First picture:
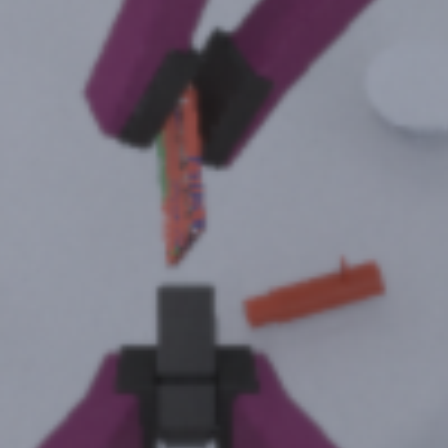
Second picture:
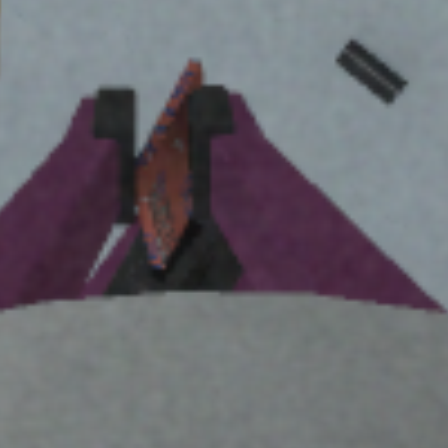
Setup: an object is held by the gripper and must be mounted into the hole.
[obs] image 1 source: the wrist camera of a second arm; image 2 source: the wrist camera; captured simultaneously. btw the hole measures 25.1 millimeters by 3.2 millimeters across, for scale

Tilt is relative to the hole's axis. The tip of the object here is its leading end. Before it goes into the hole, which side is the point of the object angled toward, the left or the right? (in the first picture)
It's angled toward the right.
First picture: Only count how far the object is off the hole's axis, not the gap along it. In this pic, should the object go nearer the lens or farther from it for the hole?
Farther
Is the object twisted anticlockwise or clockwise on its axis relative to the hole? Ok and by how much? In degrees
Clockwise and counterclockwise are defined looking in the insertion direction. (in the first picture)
anticlockwise, 11°
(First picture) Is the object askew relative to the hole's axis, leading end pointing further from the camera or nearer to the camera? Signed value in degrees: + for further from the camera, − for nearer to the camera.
-1
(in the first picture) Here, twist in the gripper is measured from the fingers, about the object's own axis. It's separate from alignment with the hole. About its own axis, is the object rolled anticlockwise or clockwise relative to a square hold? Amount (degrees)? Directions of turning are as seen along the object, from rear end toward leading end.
clockwise, 25°
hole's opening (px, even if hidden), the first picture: (186, 303)
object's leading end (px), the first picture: (185, 249)
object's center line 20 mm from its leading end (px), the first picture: (176, 137)
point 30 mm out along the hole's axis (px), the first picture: (185, 134)
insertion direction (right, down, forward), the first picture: [0.00, 0.88, -0.47]
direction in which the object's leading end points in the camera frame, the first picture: [0.08, 0.87, -0.49]
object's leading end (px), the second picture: (184, 214)
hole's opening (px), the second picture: (192, 227)
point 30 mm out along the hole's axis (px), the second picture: (188, 149)
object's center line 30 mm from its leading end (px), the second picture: (167, 122)
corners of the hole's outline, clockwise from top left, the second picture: (221, 175), (235, 182), (161, 281), (147, 273)
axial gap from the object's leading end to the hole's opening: 9.0 mm
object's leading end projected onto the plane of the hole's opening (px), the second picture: (186, 235)
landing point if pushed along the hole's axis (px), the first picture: (185, 301)
